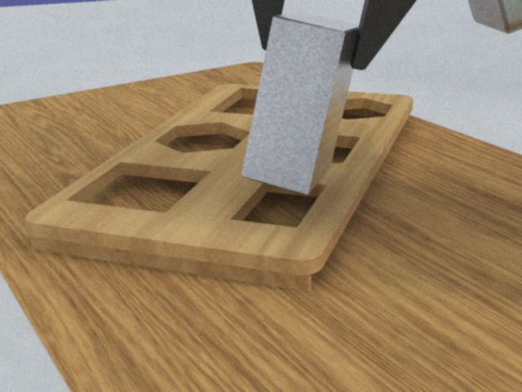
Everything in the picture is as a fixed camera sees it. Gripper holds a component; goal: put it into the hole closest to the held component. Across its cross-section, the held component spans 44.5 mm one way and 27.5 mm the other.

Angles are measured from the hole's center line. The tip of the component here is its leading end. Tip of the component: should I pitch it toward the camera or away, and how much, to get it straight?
Away, 5.0°

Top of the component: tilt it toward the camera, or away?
Toward

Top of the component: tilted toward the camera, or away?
Away

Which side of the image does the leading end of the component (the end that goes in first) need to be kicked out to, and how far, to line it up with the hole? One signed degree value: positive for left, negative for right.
-13.0°

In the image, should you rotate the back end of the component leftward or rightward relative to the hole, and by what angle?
Leftward, 13.0°

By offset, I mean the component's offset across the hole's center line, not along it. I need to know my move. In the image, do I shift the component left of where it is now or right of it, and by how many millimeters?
Left of it, 3.1 mm

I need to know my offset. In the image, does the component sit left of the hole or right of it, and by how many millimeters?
Right of it, 3.1 mm

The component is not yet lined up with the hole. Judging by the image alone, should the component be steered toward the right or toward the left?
Toward the left
